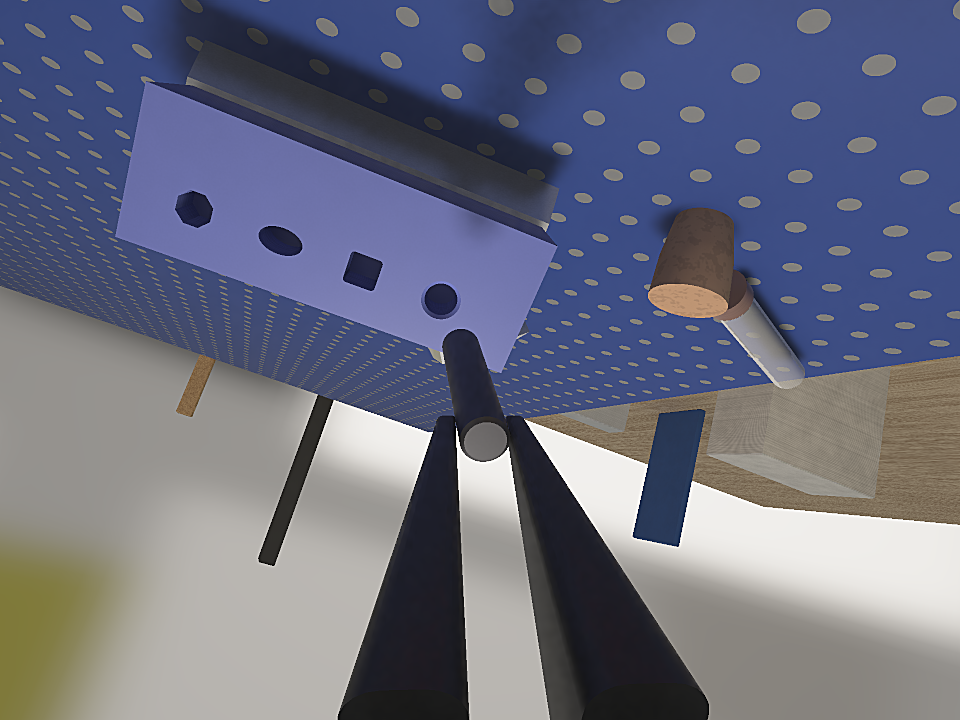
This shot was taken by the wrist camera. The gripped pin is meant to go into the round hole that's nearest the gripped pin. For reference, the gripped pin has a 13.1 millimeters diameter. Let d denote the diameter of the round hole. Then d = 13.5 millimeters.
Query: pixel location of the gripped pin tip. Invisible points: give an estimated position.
[460, 345]

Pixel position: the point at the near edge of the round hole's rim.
[440, 284]

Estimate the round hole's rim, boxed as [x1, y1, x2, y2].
[424, 284, 457, 316]

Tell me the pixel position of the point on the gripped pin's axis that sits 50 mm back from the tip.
[476, 407]

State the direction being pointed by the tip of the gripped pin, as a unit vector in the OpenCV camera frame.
[-0.12, -0.37, 0.92]

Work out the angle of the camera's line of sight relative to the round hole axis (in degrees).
16°

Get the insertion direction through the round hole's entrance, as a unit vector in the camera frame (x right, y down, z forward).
[-0.05, -0.37, 0.93]

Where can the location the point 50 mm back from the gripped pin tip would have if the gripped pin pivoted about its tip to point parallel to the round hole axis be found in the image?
[464, 407]

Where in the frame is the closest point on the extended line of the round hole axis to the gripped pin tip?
[440, 331]

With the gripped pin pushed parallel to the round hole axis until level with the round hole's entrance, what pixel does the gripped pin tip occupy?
[458, 312]

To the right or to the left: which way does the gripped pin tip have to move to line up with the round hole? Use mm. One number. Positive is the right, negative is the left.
-6.9

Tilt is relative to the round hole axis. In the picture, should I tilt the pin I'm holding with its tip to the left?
No

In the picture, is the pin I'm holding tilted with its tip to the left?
Yes

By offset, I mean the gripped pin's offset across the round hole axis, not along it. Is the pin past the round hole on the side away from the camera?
Yes

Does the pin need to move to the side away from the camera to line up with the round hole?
No

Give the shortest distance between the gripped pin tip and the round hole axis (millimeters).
8.6 mm
